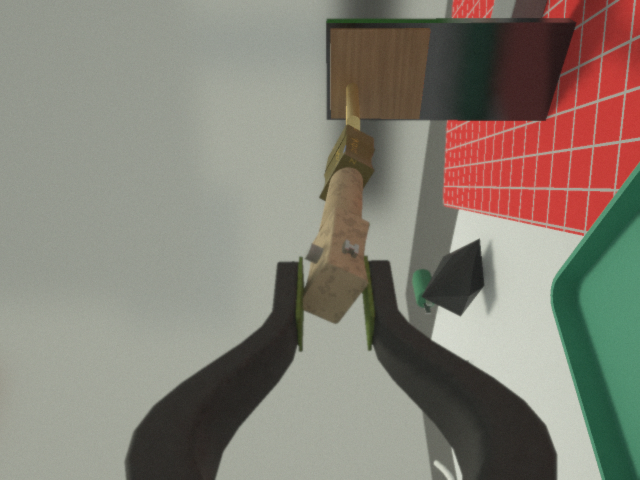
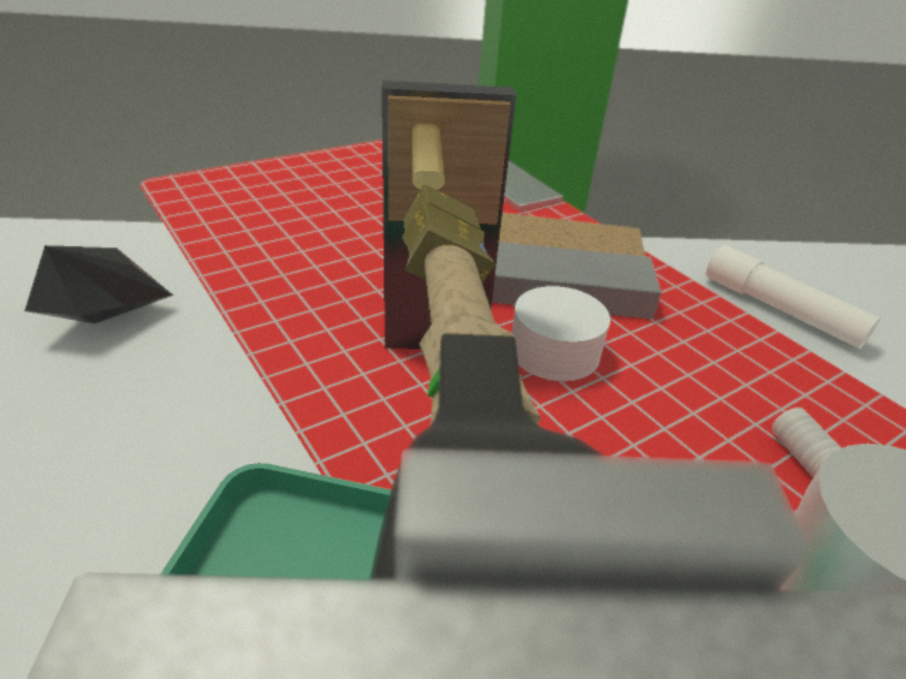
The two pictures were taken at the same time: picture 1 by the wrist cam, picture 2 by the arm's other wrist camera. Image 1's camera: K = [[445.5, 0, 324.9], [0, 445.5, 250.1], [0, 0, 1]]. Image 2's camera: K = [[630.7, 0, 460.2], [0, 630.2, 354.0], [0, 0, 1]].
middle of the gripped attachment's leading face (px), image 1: (350, 148)
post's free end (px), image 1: (353, 126)
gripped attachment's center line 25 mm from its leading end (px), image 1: (347, 175)
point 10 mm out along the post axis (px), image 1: (353, 135)
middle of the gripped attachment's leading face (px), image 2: (439, 215)
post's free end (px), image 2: (428, 180)
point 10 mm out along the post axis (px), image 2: (429, 193)
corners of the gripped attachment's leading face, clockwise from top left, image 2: (423, 182), (475, 209), (453, 245), (402, 220)
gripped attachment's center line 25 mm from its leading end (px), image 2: (447, 253)
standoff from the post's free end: 28 mm
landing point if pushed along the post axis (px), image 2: (436, 176)
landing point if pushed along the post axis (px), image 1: (350, 121)
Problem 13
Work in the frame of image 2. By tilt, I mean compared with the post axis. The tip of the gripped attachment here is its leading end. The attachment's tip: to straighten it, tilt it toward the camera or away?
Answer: Toward, by 3.0°.
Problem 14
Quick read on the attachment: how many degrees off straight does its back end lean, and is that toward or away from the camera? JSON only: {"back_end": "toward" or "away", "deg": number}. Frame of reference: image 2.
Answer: {"back_end": "toward", "deg": 3.0}
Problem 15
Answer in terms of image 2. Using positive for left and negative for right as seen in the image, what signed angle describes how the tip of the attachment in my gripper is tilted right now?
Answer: 3.5°
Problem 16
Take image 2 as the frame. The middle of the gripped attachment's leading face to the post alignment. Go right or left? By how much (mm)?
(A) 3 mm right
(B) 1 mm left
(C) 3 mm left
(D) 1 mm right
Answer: C
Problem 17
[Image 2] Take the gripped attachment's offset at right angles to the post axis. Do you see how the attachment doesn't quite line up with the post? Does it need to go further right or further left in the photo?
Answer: It needs to go further left.
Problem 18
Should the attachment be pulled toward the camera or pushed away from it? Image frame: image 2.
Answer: pushed
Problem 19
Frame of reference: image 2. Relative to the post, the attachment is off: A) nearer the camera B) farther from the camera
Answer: A
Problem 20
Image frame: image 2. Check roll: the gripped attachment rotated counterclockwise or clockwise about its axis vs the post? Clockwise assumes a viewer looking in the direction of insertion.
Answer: clockwise
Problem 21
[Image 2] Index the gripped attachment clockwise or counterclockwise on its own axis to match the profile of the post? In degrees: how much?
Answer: 27.2° counterclockwise
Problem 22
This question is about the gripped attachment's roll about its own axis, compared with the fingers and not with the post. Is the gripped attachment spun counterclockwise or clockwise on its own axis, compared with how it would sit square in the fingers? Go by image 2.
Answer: clockwise
